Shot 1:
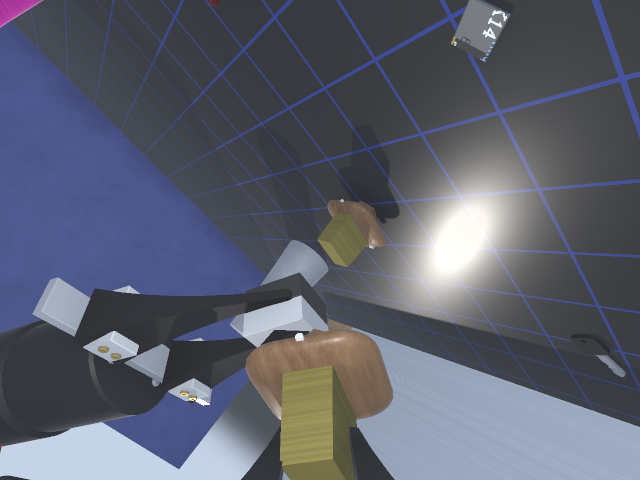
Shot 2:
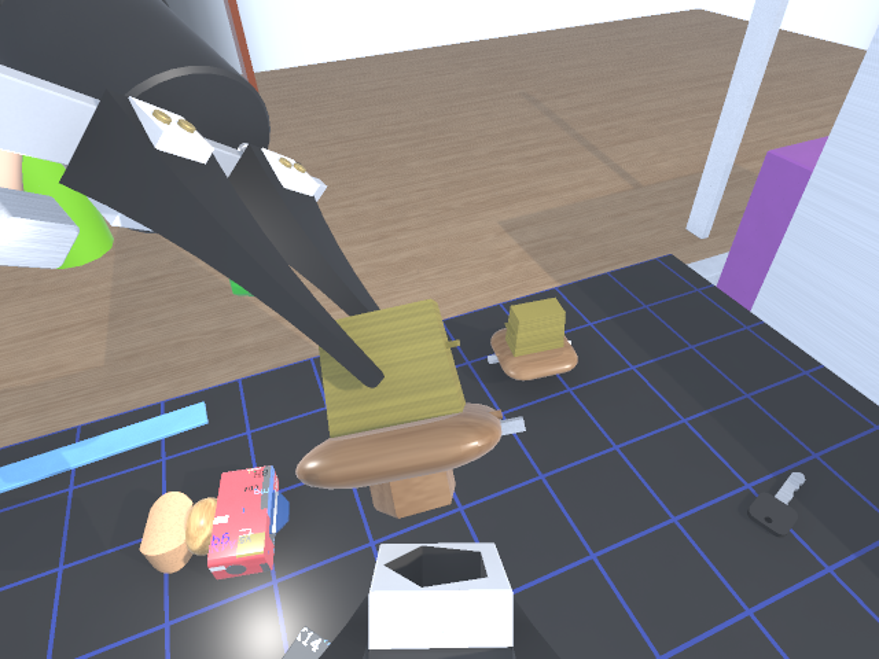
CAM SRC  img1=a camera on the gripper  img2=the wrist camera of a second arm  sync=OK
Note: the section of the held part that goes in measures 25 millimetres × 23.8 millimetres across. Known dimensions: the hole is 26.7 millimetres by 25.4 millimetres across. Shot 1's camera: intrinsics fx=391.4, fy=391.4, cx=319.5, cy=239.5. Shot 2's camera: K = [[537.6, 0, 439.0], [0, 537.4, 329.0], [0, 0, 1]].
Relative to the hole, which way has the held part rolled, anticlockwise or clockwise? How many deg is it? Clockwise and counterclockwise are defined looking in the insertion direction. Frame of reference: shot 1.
7 degrees clockwise
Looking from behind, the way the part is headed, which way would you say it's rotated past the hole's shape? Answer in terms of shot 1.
Clockwise.
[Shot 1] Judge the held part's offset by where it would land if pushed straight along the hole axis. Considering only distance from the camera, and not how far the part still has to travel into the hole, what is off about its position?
It is too close to the camera
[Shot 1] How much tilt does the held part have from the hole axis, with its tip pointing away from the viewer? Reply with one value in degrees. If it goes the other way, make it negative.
11
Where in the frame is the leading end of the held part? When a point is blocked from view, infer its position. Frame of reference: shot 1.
(322, 346)
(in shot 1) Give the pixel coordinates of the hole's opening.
(288, 342)
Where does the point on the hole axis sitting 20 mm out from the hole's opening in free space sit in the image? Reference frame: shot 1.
(289, 383)
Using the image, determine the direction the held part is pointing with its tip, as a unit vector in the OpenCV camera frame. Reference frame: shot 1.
[0.01, -0.59, 0.81]
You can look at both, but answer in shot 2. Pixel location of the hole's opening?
(439, 564)
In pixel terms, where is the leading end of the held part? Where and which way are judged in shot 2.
(418, 502)
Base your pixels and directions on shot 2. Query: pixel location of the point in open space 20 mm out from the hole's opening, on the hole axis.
(439, 483)
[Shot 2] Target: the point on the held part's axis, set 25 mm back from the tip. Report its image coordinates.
(400, 416)
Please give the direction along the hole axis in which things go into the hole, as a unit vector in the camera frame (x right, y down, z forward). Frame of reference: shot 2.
[0.00, 1.00, -0.04]
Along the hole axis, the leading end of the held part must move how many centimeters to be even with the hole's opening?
1.01 cm
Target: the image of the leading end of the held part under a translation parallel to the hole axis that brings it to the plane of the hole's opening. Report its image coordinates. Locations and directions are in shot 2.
(418, 538)
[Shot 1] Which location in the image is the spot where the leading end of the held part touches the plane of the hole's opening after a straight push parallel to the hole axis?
(320, 326)
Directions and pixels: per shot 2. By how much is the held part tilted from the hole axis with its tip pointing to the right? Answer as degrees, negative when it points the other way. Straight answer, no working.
12
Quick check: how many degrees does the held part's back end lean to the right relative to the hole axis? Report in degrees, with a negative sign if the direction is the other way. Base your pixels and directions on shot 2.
-12
